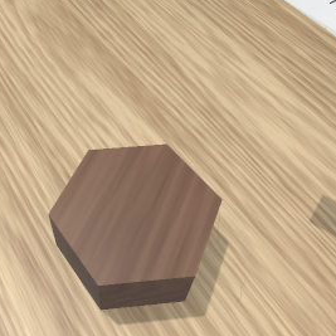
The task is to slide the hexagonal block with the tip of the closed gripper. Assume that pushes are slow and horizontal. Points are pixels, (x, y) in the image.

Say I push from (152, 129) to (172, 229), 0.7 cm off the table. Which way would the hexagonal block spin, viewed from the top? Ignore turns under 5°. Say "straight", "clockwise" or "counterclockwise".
clockwise
